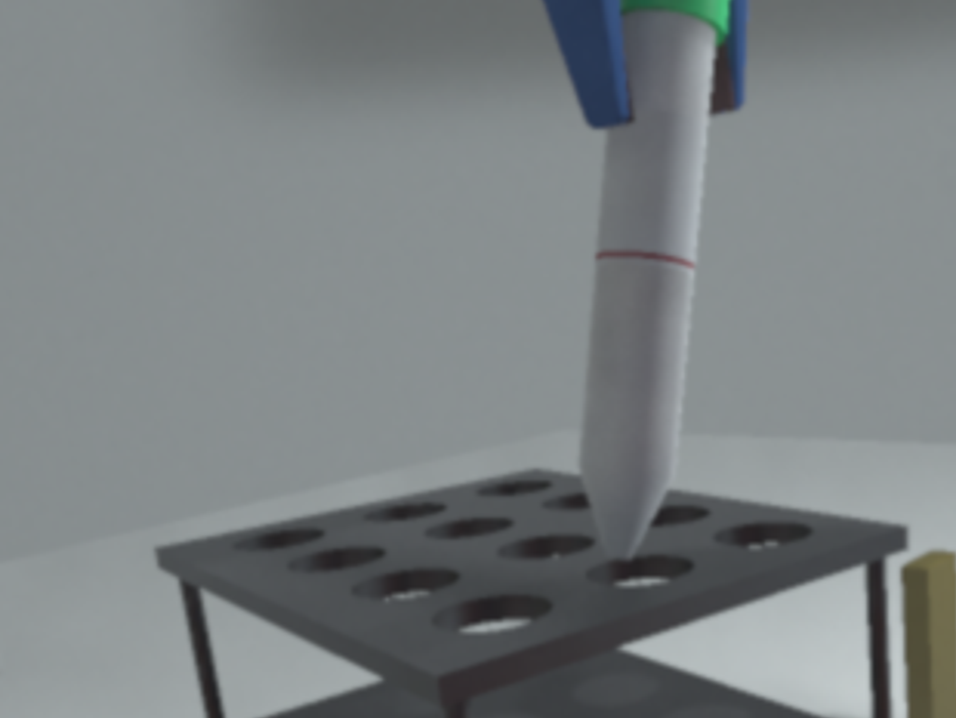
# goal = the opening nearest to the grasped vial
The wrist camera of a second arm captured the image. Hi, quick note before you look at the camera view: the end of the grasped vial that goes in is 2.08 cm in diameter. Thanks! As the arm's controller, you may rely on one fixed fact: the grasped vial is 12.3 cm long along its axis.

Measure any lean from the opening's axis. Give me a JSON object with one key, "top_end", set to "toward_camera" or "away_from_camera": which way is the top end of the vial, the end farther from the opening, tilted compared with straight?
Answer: {"top_end": "away_from_camera"}
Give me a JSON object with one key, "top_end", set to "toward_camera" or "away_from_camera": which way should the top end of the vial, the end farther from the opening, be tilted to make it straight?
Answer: {"top_end": "toward_camera"}
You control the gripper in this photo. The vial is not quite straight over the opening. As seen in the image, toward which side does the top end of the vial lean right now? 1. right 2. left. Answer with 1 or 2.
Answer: 1
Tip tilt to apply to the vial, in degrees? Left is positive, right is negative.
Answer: -11°
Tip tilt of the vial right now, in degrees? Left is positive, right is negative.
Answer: +11°
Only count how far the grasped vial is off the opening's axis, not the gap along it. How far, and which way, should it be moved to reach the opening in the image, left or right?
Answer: 4.2 mm right
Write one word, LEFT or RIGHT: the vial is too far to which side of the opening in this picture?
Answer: LEFT
